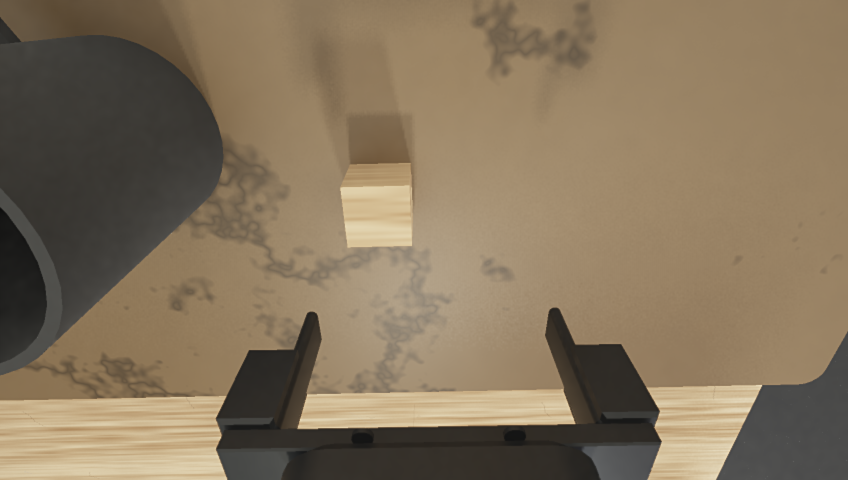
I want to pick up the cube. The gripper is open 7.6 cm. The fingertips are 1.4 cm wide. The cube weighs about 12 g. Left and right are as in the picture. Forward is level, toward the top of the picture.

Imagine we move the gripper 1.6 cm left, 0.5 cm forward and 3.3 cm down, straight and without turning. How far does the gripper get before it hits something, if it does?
All the way
